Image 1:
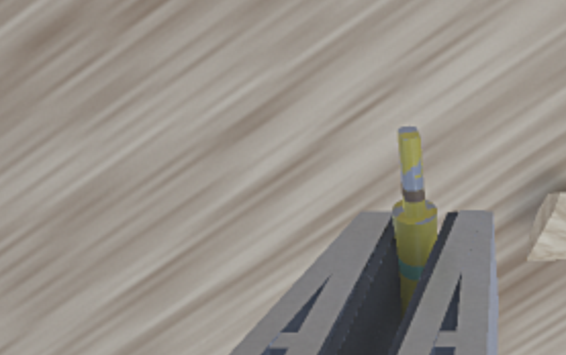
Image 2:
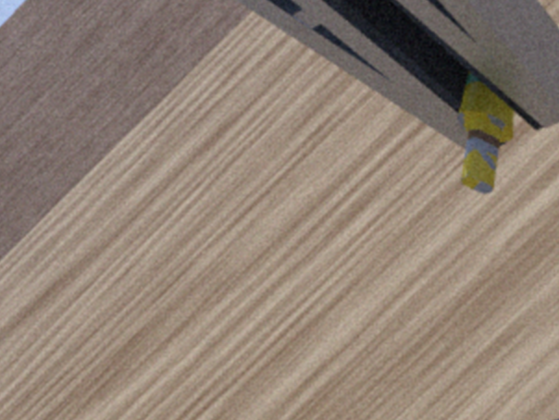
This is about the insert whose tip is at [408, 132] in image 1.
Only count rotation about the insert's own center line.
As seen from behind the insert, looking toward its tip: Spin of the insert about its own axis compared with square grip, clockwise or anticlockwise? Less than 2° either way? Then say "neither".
clockwise

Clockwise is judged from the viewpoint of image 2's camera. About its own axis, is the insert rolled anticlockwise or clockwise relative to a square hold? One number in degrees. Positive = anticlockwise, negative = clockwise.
+19

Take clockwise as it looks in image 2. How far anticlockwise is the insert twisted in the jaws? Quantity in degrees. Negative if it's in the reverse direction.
+19
